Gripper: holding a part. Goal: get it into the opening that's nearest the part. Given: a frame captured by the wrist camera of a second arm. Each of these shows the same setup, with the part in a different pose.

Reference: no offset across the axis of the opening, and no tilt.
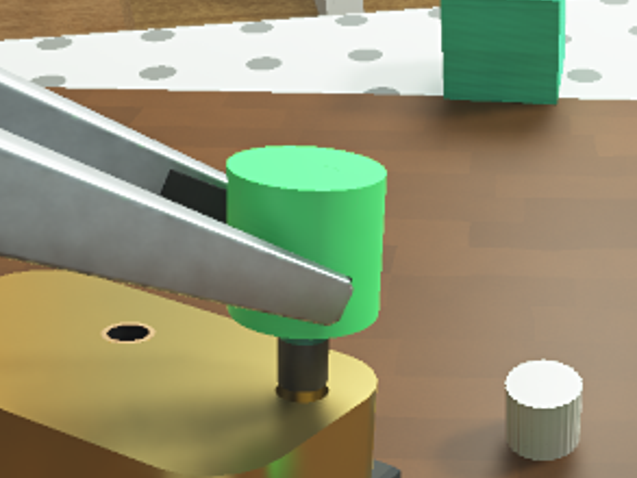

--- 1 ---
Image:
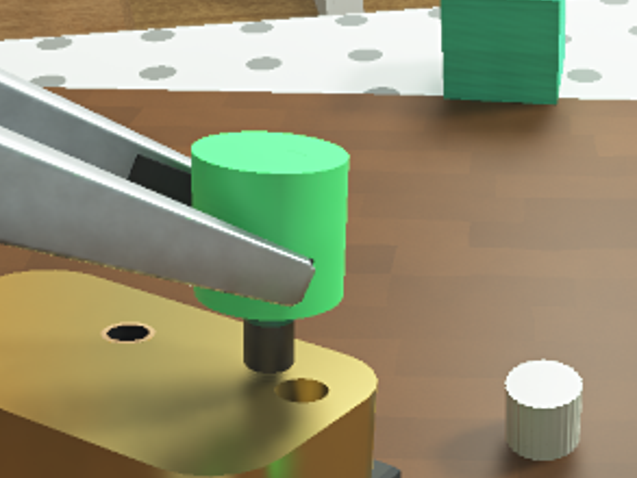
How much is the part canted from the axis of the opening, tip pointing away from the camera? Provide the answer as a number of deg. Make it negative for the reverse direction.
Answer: 0
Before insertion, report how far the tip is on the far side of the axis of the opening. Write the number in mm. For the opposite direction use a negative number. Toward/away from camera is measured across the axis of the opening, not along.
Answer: +4.9
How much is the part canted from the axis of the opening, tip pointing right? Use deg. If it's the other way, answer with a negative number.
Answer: 0
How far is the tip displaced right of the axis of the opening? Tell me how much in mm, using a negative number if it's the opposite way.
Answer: -4.8
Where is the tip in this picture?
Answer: (269, 363)
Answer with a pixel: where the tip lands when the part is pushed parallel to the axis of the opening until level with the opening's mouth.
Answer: (268, 374)

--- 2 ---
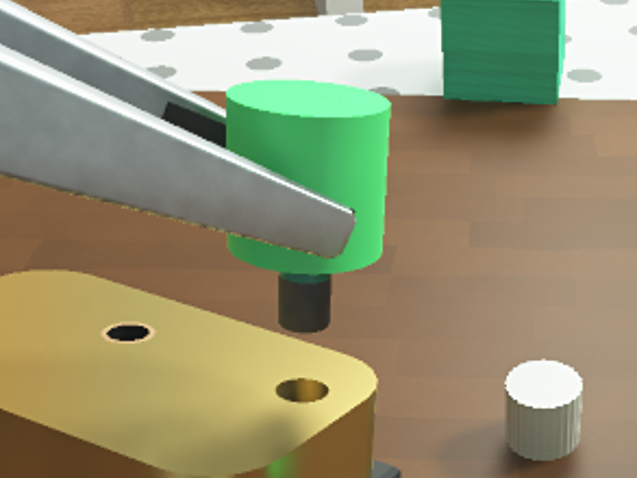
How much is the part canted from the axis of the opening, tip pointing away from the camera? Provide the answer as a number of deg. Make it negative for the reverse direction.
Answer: 0
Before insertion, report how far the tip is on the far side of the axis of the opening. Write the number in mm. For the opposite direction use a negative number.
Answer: 0.0
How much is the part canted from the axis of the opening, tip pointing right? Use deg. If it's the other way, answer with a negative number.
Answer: 0
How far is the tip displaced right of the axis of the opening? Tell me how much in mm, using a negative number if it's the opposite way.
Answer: 0.0
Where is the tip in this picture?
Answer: (304, 323)
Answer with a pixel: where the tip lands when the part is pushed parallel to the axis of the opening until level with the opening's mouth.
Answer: (302, 390)

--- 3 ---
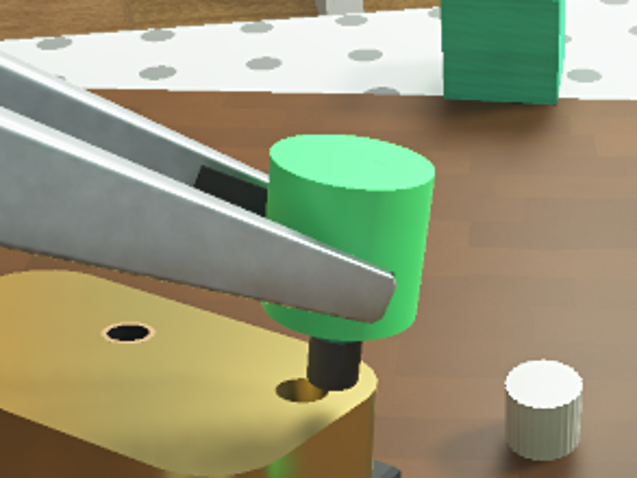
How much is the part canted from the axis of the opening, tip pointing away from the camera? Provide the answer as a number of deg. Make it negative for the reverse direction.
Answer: +3
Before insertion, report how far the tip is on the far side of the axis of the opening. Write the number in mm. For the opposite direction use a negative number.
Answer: -5.5
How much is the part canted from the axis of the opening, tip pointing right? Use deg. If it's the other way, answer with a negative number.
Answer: -3
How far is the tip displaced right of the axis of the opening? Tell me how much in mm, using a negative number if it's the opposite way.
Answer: +4.2
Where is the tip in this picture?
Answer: (332, 378)
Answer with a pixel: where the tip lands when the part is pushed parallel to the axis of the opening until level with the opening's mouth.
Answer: (331, 408)

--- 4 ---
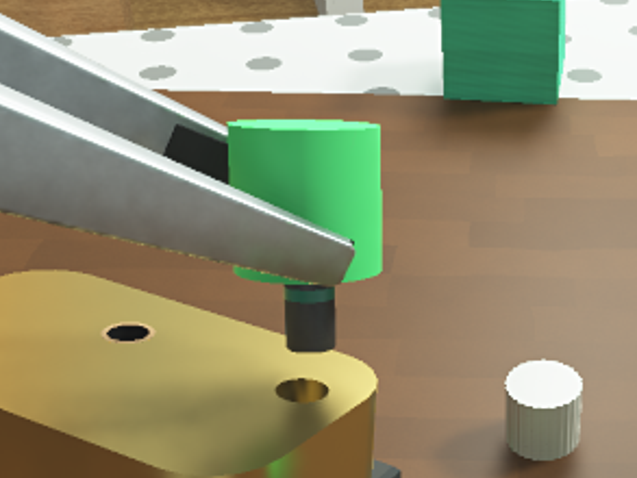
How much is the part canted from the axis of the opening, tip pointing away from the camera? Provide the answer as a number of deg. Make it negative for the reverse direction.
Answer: -10
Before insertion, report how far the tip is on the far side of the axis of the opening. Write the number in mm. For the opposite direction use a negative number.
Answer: +3.1
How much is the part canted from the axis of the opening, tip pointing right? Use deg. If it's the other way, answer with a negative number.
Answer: +3
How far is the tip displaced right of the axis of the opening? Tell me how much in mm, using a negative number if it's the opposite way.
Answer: +1.1
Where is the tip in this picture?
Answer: (311, 347)
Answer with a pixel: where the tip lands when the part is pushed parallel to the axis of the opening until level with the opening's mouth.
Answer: (310, 380)
